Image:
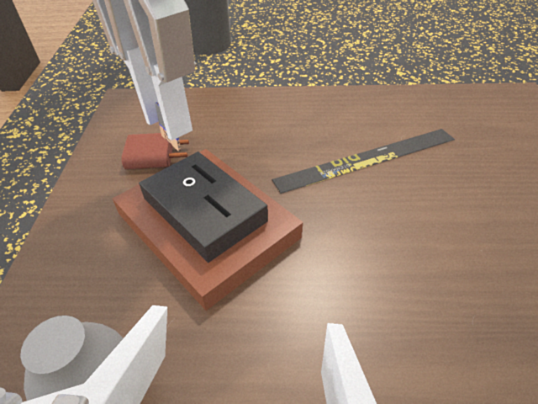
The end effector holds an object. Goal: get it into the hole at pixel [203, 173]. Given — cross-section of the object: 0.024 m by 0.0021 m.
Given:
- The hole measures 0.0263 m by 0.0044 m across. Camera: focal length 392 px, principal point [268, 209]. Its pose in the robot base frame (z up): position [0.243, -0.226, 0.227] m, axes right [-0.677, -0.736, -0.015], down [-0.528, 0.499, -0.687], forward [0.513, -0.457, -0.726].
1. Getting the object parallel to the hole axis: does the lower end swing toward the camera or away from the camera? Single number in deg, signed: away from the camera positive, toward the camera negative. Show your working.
If it were straight, the object would be seen about 55° from end-on
It's seen about 49° from end-on
Its rear end leans 55 - 49 = 6° toward the camera, so its lower end points away from the camera
Answer: -6
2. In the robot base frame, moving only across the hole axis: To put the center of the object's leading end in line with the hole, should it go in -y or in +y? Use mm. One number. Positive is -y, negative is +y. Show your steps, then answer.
Move right ≈ 19.2 mm, along [-0.45, -0.89, 0.00]
Move away from the camera ≈ -40.4 mm, along [0.89, -0.45, 0.00]
y: 19.2 × -0.89 + -40.4 × -0.45 = 1.1 mm
Answer: -1.1
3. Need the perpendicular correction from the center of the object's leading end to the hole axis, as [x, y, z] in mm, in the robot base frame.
[-44.7, 1.2, 0.0]
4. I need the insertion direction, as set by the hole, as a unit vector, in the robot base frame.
[0.00, 0.00, -1.00]
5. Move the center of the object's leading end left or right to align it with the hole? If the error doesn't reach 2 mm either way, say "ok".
Right
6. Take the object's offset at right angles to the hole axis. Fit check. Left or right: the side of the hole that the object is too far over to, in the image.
Left
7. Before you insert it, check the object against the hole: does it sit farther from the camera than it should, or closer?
Farther
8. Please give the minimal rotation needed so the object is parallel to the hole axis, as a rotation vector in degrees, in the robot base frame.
[0, 6, 0]
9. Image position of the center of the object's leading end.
[171, 142]
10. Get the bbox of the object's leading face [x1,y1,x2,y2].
[161, 134, 180, 151]
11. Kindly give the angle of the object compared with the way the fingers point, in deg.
10°
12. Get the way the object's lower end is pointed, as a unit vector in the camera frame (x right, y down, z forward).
[-0.05, 0.63, 0.78]
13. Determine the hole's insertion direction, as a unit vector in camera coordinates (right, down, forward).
[0.01, 0.69, 0.73]
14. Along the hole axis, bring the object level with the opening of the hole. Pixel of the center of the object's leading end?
[171, 146]
